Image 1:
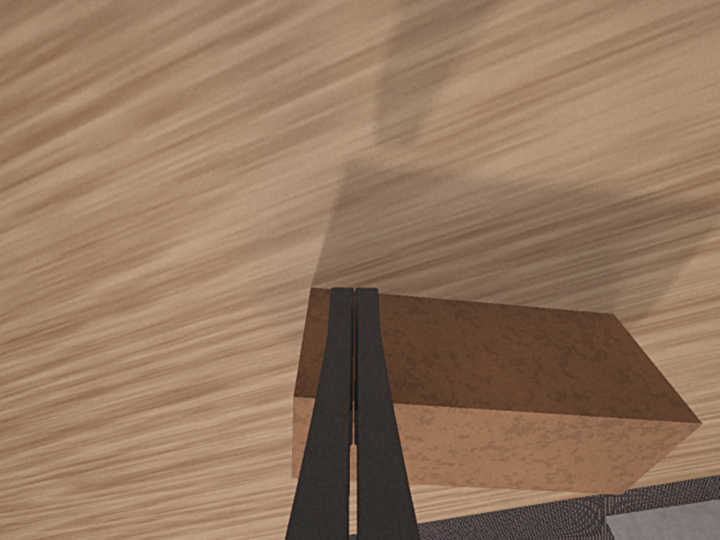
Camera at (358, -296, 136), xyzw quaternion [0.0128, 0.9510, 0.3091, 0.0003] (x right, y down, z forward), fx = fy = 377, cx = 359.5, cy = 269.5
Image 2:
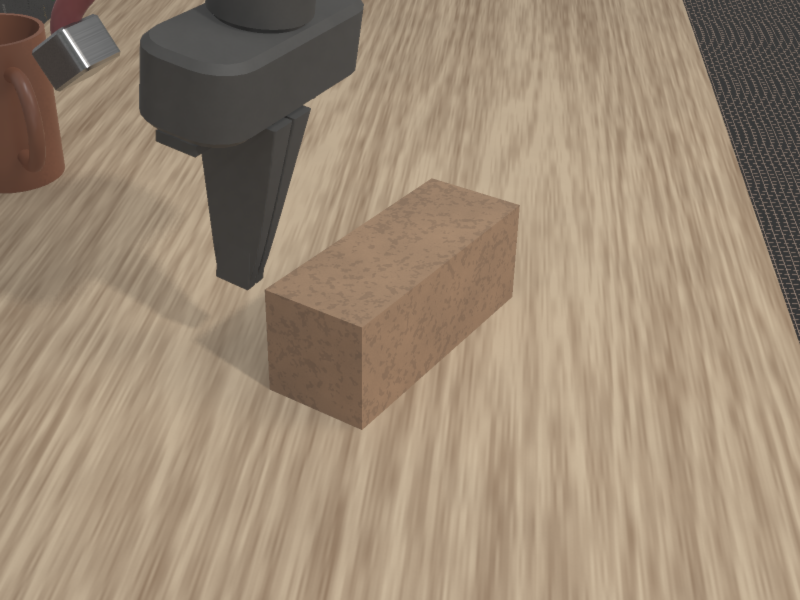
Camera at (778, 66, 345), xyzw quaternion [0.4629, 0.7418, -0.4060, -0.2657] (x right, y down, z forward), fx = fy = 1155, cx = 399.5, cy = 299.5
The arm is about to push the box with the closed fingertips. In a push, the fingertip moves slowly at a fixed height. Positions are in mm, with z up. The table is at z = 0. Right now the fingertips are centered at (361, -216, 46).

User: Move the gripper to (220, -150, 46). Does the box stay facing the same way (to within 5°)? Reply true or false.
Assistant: false

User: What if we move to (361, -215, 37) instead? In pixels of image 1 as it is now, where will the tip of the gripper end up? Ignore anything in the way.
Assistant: (354, 290)

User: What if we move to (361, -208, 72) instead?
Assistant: (354, 393)

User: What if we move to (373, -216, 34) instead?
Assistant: (319, 285)

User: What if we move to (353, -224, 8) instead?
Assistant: (375, 224)

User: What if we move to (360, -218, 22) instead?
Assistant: (356, 258)

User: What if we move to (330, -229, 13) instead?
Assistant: (438, 217)
